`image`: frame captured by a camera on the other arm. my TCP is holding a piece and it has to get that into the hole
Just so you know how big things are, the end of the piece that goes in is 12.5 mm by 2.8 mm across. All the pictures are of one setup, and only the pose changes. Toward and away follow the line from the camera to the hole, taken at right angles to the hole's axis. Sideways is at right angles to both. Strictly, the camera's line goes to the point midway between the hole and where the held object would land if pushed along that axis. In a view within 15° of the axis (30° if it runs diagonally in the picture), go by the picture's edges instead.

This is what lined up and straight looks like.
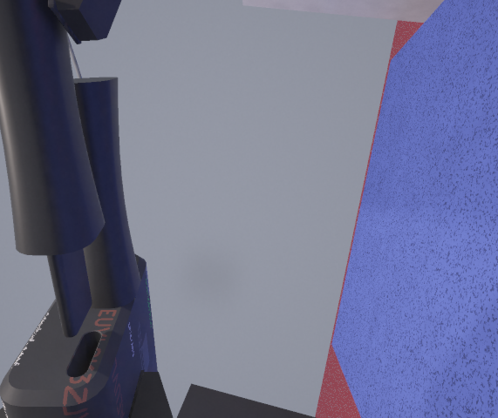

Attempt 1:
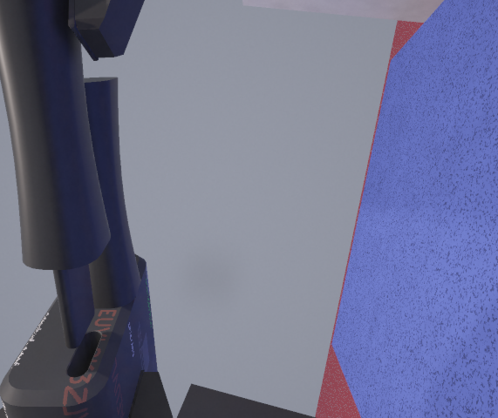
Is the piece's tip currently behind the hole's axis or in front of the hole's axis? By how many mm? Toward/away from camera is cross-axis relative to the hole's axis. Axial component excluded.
In front, 0.2 mm
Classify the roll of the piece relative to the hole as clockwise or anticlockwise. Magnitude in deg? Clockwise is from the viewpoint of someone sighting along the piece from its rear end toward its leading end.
Clockwise, 1°
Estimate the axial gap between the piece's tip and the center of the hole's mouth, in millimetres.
6.1 mm

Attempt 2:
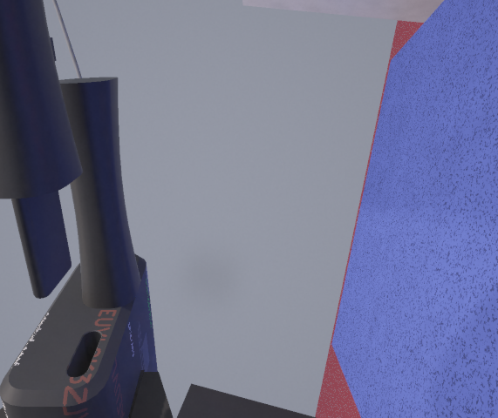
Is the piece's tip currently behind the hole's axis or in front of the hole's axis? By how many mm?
In front, 3.0 mm
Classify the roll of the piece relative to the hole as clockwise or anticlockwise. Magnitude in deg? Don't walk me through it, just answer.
Clockwise, 3°
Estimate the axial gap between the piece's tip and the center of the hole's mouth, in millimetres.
20.7 mm

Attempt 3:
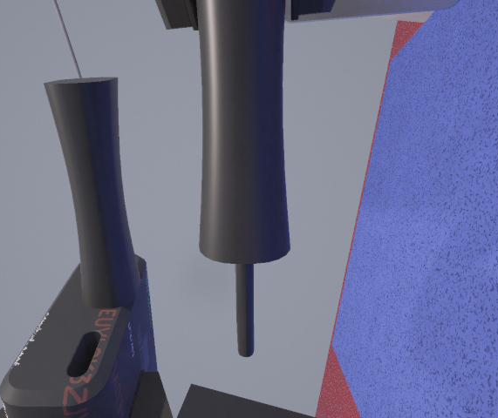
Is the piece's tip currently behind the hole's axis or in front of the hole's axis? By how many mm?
In front, 14.5 mm
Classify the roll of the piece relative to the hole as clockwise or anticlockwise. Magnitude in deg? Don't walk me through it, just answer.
Clockwise, 1°
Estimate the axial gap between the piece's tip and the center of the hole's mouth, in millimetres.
11.0 mm

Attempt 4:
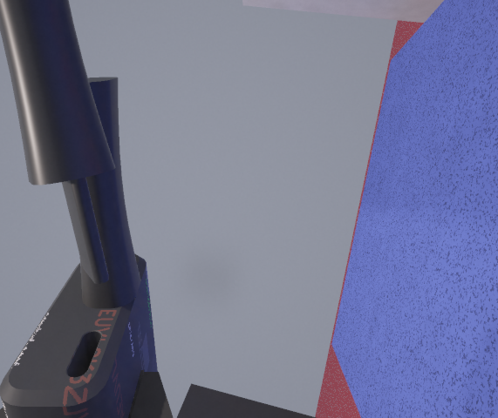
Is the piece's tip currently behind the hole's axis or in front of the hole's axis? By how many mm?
In front, 3.4 mm
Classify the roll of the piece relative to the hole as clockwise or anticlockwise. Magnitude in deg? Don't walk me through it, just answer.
Anticlockwise, 32°
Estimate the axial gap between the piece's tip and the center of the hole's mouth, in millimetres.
20.4 mm

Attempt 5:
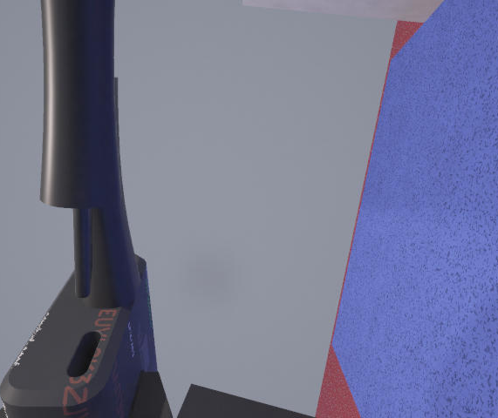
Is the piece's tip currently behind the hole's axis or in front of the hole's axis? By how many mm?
Behind, 1.4 mm
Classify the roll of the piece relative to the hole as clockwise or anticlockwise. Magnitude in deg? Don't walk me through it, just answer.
Anticlockwise, 14°
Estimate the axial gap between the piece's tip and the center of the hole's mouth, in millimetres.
16.3 mm

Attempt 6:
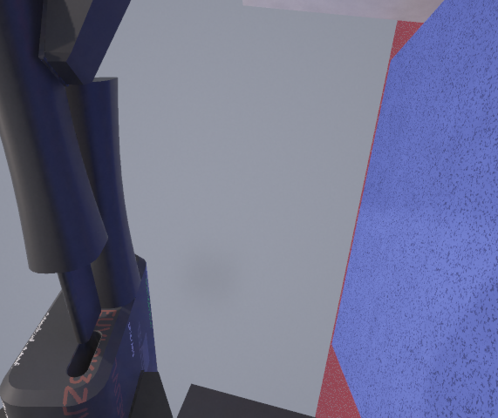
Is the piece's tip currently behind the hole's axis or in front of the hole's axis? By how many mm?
Behind, 5.4 mm
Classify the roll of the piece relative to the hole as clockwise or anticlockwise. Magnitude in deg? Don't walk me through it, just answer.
0°
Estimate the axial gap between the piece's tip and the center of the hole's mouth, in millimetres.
2.5 mm

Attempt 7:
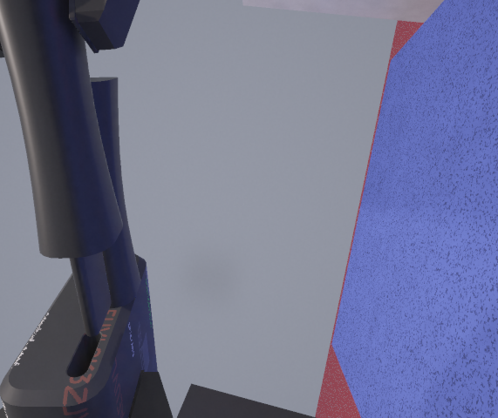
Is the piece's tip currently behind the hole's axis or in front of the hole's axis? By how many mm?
Behind, 0.8 mm
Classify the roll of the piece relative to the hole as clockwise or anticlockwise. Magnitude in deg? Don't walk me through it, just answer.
0°
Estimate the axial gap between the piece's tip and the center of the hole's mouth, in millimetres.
7.1 mm
